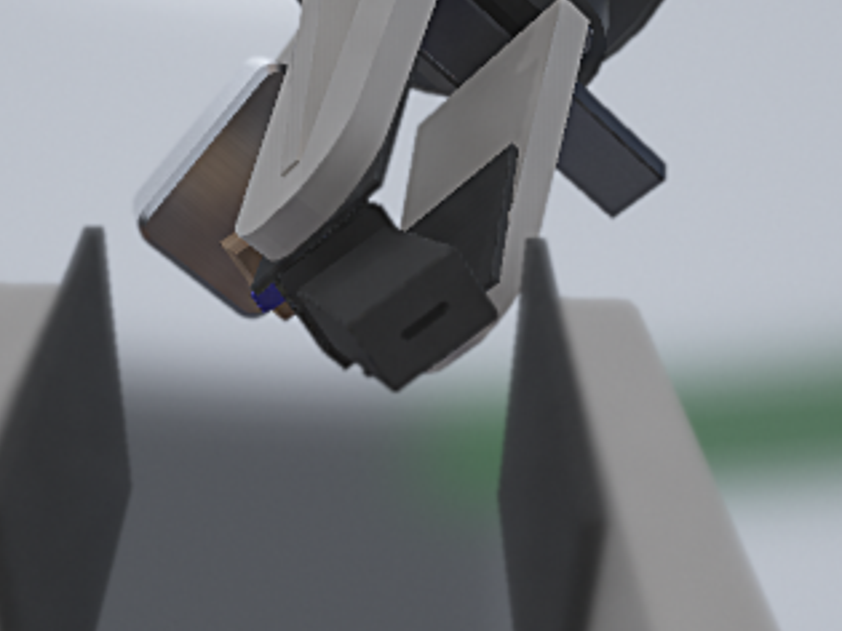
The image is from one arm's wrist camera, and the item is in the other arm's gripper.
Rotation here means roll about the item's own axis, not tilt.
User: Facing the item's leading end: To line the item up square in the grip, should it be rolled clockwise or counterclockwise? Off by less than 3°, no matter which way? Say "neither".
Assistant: Counterclockwise
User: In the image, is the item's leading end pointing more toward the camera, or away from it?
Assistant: Toward
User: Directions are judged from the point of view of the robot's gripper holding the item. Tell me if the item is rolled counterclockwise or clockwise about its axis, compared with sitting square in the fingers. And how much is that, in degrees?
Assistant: Counterclockwise, 17°
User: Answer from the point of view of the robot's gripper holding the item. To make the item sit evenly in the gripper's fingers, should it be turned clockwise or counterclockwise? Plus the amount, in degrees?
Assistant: Clockwise, 17°
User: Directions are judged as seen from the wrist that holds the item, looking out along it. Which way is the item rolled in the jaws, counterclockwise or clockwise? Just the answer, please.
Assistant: Counterclockwise
